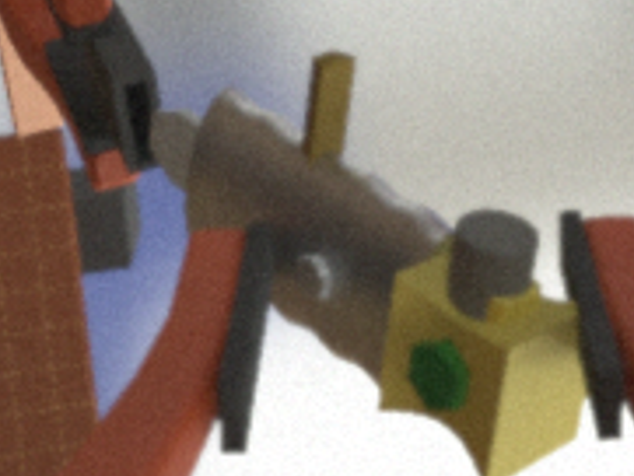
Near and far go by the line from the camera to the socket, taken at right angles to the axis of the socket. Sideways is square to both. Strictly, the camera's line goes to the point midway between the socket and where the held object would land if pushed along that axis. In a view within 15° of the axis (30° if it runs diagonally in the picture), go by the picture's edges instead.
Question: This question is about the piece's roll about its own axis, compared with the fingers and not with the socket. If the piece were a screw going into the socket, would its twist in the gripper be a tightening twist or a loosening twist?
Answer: It would be a tightening twist of 13 degrees.
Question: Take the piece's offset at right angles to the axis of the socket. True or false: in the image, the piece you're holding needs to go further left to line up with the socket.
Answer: True
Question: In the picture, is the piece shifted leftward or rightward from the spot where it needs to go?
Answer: It's shifted rightward.
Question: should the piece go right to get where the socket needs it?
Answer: no
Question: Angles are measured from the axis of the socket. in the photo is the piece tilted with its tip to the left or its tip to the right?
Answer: left
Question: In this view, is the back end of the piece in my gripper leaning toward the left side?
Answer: No
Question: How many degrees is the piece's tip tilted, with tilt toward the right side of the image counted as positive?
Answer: -20°
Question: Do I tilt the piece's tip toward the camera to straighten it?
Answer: No.
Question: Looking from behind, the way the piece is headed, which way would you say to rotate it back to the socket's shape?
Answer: Counterclockwise.
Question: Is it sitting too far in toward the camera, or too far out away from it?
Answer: Too far in toward the camera
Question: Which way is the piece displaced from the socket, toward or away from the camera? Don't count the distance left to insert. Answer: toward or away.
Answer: toward
